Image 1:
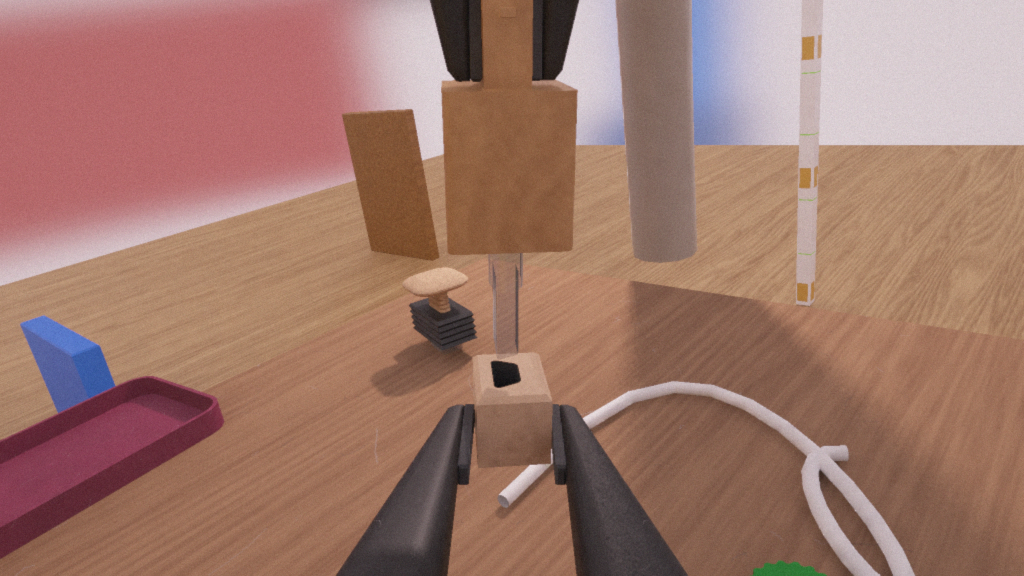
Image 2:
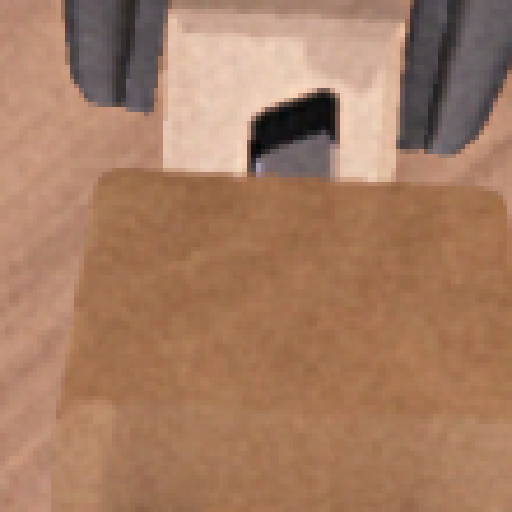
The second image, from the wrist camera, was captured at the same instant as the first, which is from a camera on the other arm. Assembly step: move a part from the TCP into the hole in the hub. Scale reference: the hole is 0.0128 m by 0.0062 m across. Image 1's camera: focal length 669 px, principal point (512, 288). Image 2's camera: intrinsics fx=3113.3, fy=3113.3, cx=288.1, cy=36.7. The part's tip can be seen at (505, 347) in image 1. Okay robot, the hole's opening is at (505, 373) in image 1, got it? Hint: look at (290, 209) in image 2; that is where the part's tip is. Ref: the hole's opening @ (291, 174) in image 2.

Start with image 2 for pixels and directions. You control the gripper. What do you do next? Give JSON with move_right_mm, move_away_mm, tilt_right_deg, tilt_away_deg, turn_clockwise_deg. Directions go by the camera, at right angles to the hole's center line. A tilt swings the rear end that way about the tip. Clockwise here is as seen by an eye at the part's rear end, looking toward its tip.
{"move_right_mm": 0.0, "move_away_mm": 0.2, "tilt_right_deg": 0, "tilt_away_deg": 0, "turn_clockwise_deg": 0}
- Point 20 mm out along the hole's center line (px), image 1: (505, 289)
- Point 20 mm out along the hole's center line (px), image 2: (289, 298)
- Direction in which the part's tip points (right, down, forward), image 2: [0.00, -0.34, 0.94]
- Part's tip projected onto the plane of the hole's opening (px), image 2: (291, 171)
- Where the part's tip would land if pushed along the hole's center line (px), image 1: (505, 373)
